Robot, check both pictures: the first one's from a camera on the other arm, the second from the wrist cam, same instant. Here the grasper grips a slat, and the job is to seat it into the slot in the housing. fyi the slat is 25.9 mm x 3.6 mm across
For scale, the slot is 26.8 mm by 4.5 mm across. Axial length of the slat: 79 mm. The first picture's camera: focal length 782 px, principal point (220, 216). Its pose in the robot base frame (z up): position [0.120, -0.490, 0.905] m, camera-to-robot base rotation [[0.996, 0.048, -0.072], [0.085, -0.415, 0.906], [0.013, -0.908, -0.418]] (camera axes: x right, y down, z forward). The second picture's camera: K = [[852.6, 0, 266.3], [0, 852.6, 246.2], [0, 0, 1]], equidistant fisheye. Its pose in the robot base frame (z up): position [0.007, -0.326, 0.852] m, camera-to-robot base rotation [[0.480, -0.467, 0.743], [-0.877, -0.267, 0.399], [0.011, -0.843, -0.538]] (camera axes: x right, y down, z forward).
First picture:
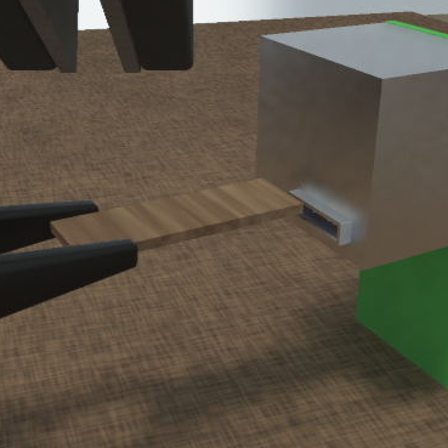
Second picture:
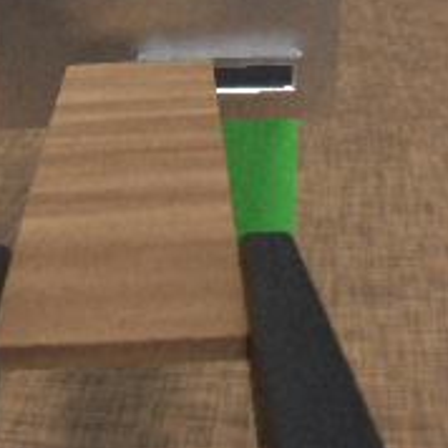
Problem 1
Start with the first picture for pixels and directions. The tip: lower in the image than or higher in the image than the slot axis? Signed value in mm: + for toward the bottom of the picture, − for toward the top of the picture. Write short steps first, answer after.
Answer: Tip at (282, 194), slot at (312, 217)
Gap along the axis ≈ 2.6 mm
Pushed straight in, it lands at (288, 193)
Its miss has a component of 28.7 px toward the top of the picture
Scale that way ≈ 2.92 px/mm
Offset = 28.7 / 2.92 = 9.8 mm
Answer: -9.8
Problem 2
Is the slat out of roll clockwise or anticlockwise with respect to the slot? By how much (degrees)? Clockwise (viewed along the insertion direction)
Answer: 0 deg
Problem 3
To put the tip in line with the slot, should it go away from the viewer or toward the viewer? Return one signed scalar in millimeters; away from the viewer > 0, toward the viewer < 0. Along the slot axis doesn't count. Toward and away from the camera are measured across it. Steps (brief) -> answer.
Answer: The first picture: tip at (282, 194), slot at (312, 217)
The second picture: tip at (140, 70), slot at (220, 78)
Let g be the gap along the axis, d the offset away from the first picture's camera, and s the offset downward in the first picture
s ≈ -9.9 mm
In the first picture it looks 8.2 mm out along the axis: 0.84 g + 0.55 d + 0.01 s = 8.2
In the second picture it looks -14.1 mm across the axis (right is positive): -0.93 d + 0.37 s = -14.1
Solving: g = 2.5 mm, d = 11.2 mm
Answer: -11.2
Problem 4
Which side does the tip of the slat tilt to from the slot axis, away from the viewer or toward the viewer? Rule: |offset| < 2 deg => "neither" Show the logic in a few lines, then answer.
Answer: If it were straight, the slat would be seen about 58° from end-on
It's seen about 58° from end-on
Its back end leans 58 - 58 = 0°
Answer: neither
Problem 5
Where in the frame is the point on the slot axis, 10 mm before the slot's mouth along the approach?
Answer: (287, 223)
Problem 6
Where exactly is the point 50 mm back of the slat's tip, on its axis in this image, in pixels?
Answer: (151, 223)
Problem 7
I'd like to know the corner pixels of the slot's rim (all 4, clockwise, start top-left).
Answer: (290, 197), (336, 226), (335, 239), (289, 209)
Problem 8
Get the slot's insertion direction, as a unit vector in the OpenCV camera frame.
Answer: [0.87, -0.19, 0.45]
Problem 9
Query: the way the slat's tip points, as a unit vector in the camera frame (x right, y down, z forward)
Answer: [0.87, -0.20, 0.45]
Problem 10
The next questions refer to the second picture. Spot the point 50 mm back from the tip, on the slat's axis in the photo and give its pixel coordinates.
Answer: (128, 208)
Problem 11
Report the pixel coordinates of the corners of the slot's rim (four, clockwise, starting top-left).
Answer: (147, 70), (293, 65), (292, 88), (148, 92)
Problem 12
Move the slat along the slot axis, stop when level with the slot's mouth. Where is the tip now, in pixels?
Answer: (140, 65)
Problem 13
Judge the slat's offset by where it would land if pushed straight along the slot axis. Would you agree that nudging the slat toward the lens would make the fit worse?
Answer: Yes
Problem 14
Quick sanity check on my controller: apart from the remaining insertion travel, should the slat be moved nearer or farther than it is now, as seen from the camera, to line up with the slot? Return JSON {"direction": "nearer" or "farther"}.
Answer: {"direction": "farther"}
